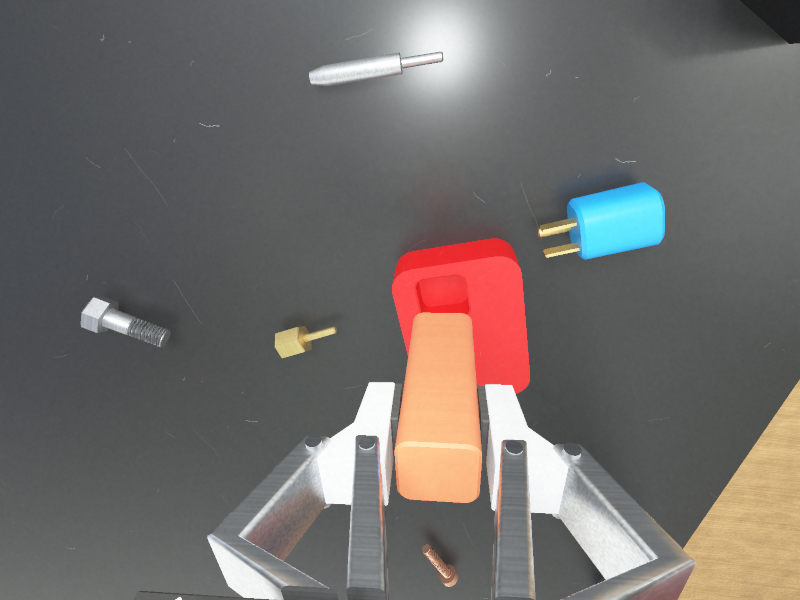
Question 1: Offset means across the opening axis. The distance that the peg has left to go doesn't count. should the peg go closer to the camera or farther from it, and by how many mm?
farther from the camera, 3.5 mm
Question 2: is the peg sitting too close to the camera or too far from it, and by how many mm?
too close to the camera, 3.5 mm
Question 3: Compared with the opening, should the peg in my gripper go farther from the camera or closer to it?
It should go farther from the camera.
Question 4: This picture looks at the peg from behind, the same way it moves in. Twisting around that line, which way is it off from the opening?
Clockwise.
